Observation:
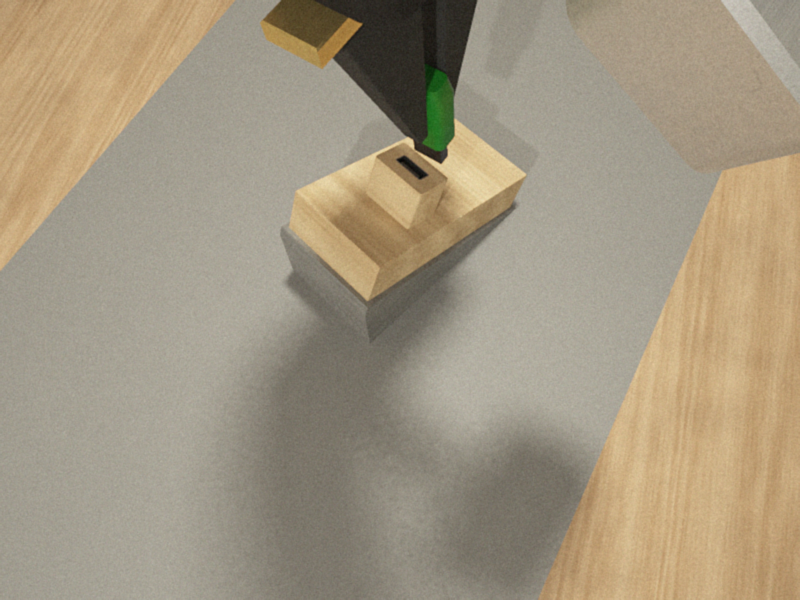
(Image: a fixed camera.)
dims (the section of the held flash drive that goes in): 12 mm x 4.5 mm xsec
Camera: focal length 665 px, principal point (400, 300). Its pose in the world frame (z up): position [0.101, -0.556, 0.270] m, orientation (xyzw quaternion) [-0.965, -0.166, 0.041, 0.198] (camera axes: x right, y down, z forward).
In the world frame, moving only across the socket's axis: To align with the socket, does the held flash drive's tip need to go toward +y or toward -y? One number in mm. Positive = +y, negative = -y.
1.7
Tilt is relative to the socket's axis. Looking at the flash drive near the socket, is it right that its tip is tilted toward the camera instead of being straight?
No
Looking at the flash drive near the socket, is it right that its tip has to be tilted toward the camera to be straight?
Yes
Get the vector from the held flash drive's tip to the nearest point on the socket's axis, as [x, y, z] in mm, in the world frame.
[-4.8, 1.7, 0.2]
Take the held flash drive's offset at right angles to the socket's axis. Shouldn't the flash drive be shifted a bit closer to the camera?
No
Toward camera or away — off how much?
2.1 mm toward the camera.
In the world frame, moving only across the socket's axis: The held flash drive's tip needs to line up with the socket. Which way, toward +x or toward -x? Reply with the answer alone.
-x
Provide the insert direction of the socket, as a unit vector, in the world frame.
[-0.16, -0.33, -0.93]
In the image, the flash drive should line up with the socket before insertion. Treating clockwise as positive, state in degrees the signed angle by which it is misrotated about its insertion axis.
-9.1°
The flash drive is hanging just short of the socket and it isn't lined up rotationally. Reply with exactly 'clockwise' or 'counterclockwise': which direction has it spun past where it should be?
counterclockwise
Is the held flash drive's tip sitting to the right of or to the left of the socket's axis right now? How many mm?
4.7 mm right
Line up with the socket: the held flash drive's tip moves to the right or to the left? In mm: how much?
4.7 mm left
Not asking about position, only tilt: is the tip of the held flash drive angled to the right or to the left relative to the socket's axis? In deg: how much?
14.6 degrees right
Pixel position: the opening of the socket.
(412, 167)
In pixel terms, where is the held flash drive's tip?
(431, 153)
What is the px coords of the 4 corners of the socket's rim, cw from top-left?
(396, 159), (404, 155), (428, 175), (419, 179)
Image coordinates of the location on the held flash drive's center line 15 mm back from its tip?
(428, 127)
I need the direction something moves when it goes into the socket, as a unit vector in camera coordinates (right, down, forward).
[-0.25, 0.61, 0.75]
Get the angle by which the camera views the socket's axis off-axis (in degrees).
52.0
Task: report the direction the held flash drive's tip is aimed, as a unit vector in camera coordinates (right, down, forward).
[0.10, 0.37, 0.92]
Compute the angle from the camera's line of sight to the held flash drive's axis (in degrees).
34.5
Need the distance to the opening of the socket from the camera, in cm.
25.4 cm
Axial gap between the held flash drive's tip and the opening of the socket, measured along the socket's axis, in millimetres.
10.6 mm
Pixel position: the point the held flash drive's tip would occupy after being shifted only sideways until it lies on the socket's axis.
(420, 145)
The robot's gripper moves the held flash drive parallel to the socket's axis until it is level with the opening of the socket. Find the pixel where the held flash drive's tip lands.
(423, 175)
